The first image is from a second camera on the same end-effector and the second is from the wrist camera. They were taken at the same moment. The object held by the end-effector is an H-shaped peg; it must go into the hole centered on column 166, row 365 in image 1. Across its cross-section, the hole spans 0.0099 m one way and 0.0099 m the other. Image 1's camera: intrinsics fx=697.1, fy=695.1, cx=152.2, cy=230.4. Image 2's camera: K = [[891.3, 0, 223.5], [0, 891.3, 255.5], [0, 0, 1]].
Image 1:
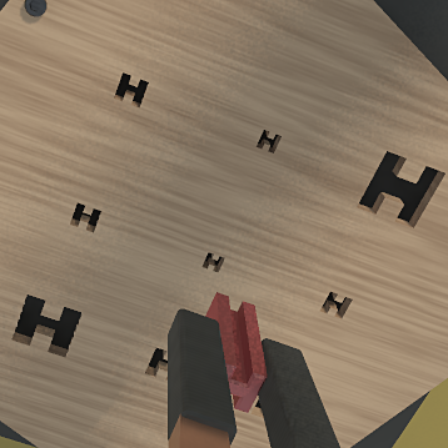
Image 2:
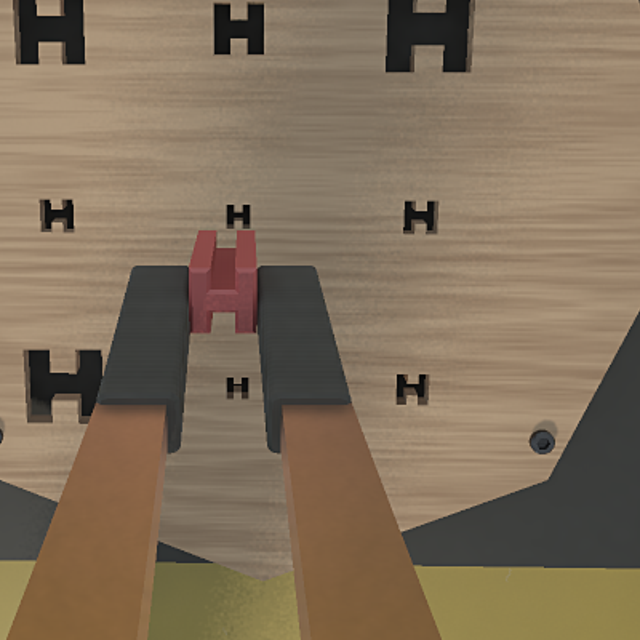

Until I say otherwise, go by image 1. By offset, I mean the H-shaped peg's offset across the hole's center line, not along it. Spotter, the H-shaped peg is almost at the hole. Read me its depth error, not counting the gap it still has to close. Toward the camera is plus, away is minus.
+35.6 mm
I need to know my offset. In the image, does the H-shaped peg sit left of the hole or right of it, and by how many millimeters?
Right of it, 16.5 mm
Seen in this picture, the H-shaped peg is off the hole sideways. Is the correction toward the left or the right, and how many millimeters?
Toward the left, 16.5 mm
